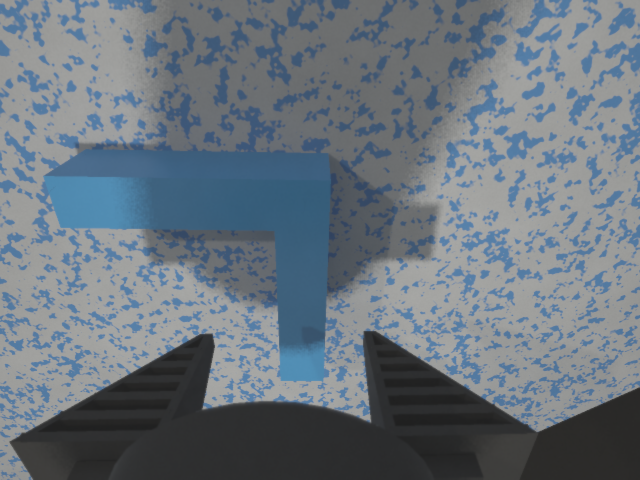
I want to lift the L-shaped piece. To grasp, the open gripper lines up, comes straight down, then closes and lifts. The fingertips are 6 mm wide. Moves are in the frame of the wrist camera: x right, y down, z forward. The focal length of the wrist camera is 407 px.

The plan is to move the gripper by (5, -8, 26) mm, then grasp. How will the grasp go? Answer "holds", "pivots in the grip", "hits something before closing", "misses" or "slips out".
misses

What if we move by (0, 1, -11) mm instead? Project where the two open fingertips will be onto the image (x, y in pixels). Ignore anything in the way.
(204, 351) and (367, 349)

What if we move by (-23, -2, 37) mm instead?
(182, 312) and (299, 310)

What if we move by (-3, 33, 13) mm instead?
(216, 425) and (352, 423)

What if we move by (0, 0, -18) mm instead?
(197, 355) and (370, 353)

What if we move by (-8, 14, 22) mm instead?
(207, 363) and (335, 361)

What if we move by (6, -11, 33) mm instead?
(249, 291) and (369, 289)

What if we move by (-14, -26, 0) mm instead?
(170, 260) and (319, 257)
